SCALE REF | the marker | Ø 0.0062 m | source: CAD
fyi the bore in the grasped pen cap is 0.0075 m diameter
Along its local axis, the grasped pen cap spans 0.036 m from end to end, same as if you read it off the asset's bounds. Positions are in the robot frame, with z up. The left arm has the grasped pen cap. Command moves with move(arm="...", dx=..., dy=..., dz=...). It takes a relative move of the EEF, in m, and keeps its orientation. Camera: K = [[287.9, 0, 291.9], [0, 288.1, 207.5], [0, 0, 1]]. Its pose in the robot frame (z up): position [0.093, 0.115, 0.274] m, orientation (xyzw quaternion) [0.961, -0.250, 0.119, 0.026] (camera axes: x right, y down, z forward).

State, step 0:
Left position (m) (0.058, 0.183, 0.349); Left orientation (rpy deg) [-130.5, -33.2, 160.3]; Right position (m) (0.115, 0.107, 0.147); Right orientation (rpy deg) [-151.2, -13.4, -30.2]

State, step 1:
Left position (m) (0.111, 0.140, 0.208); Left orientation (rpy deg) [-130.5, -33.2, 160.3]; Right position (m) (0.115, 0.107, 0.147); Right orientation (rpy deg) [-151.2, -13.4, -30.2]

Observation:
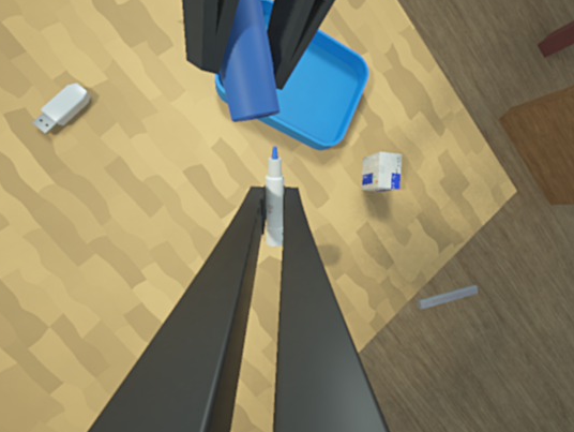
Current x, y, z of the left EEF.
(0.111, 0.140, 0.208)
